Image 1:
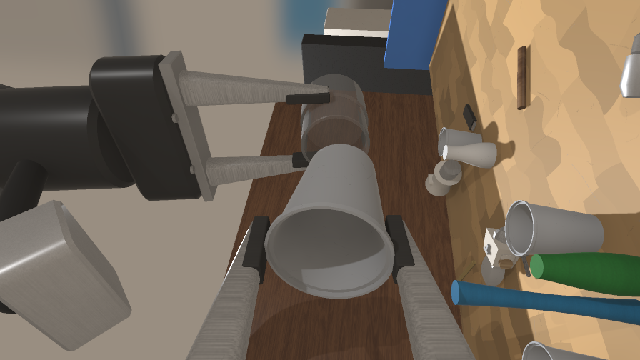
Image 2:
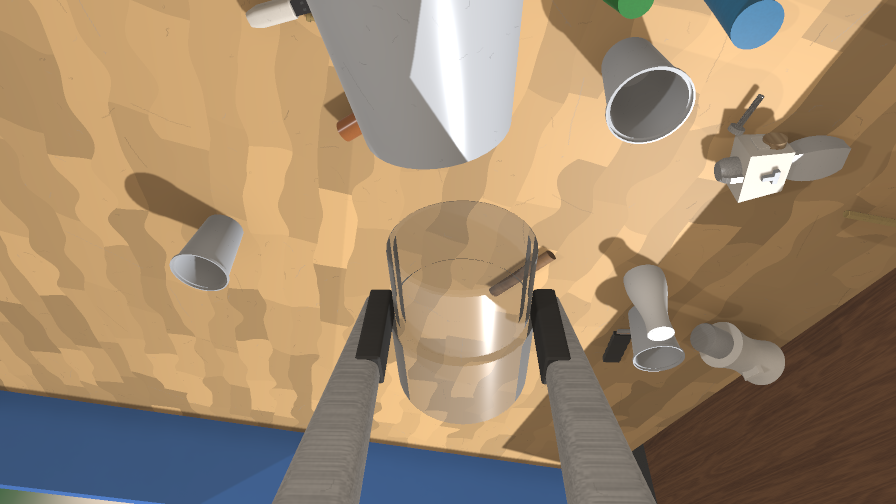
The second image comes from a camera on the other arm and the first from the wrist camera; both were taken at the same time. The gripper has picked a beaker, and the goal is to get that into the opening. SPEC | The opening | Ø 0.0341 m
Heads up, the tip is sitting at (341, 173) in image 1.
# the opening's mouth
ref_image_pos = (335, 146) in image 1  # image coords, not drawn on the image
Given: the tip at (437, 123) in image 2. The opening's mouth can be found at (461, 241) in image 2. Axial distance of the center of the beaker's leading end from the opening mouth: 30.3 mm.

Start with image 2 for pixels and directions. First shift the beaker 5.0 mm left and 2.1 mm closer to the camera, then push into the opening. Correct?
No. That move goes the wrong way. Tilt the beaker's back end 5° right and 7° farther from the camera, pivoting on its tip. Shift the beaker 5.0 mm right and 2.1 mm closer to the camera. Then guide it straight in.
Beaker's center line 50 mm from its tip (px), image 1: (328, 253)
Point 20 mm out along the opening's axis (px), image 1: (336, 168)
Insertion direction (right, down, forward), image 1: [0.01, -0.64, 0.77]
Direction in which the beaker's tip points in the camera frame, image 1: [0.15, -0.56, 0.81]
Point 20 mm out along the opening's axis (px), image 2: (461, 171)
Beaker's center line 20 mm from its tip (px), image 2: (422, 25)
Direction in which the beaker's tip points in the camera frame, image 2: [0.12, 0.67, 0.74]
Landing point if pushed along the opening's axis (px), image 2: (441, 237)
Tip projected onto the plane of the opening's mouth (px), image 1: (339, 138)
